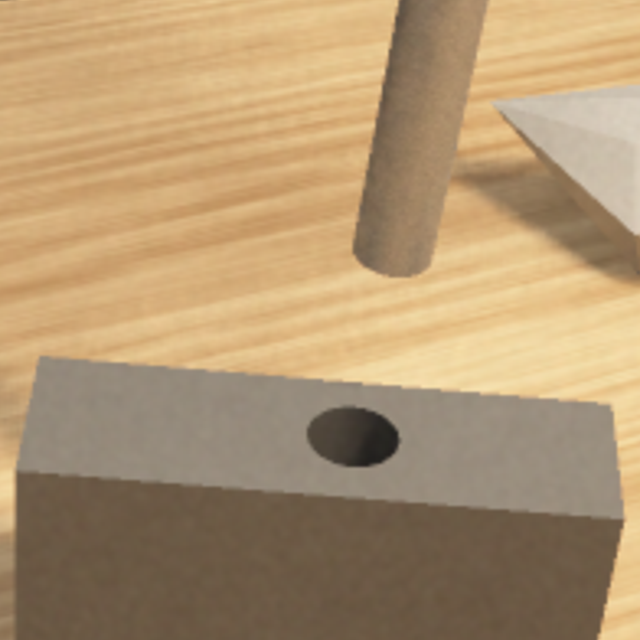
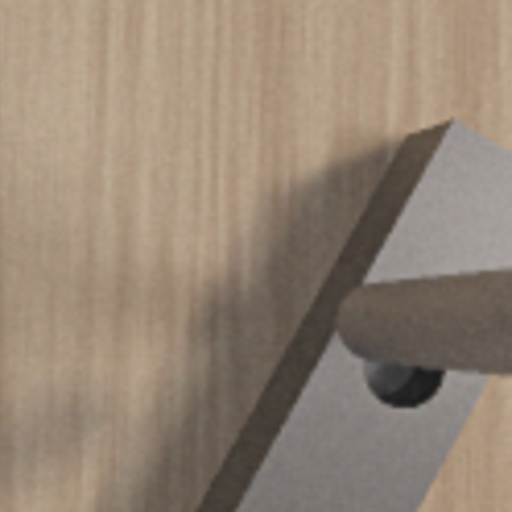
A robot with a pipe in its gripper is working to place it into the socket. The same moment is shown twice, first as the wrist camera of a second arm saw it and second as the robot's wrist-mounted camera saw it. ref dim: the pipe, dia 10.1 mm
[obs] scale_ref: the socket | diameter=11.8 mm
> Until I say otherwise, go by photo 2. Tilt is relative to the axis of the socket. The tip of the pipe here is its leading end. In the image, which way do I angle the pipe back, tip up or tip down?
Tip up

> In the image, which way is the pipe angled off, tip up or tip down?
Tip down

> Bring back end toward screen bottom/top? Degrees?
Toward screen bottom, 2°

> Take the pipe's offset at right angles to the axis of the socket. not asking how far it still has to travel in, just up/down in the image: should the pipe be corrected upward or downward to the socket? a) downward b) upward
a

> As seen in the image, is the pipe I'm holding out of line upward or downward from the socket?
upward

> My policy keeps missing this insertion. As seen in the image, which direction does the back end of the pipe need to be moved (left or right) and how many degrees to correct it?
Left, 3 degrees

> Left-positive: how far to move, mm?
-7.4 mm

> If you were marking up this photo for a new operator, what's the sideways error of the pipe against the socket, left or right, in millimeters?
Left, 7.4 mm

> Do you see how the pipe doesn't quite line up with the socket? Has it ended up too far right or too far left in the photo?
It's ended up too far left.
